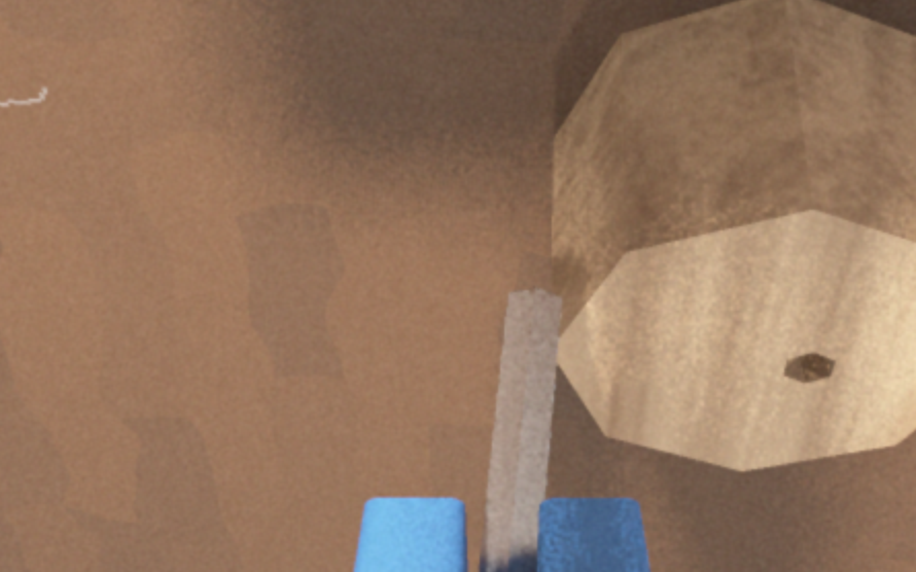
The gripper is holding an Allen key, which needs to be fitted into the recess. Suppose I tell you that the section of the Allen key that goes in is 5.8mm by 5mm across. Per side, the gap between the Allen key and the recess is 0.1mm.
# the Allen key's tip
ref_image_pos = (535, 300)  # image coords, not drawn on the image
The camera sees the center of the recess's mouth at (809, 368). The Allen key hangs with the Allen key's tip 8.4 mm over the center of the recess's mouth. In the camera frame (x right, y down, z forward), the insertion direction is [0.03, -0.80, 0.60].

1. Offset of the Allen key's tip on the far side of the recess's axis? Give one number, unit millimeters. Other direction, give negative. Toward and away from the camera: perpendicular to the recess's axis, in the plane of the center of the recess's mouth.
-25.7
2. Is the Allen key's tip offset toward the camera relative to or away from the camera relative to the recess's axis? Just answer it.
Toward
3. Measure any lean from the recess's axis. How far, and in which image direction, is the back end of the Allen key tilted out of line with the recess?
4° to the left
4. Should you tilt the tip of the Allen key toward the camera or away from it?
away
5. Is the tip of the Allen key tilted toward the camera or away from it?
toward
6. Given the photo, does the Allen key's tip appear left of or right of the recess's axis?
Left
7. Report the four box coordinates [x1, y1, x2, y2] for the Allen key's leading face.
[508, 285, 561, 314]
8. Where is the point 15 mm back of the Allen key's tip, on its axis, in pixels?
(521, 445)
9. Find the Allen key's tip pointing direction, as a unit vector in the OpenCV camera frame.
[0.10, -0.87, 0.49]
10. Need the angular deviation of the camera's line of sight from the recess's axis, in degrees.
56
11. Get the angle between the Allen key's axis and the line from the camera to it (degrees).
60
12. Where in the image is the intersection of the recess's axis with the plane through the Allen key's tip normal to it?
(816, 433)
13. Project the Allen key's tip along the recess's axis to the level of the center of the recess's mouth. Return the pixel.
(536, 232)
